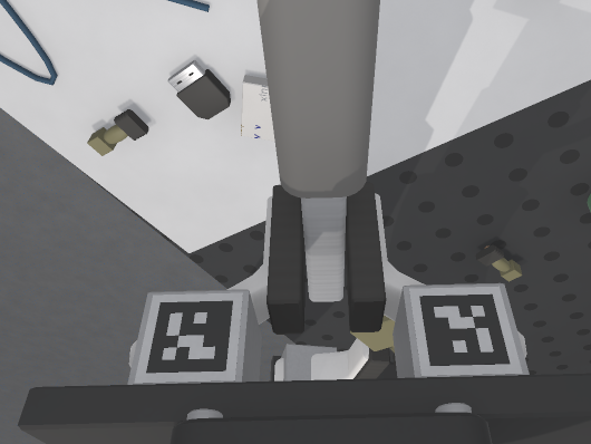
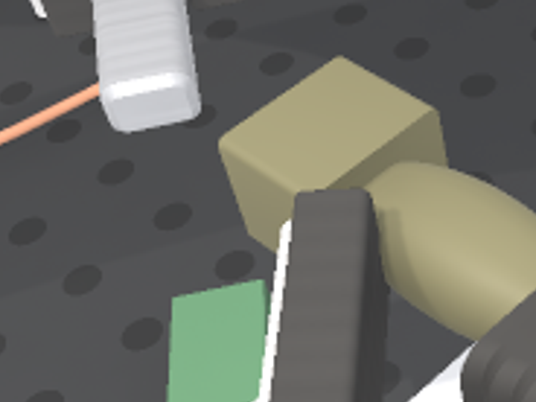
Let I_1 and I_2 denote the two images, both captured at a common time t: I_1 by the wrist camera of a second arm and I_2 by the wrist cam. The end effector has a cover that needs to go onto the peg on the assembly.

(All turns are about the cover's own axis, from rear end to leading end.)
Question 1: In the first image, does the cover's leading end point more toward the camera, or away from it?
Toward
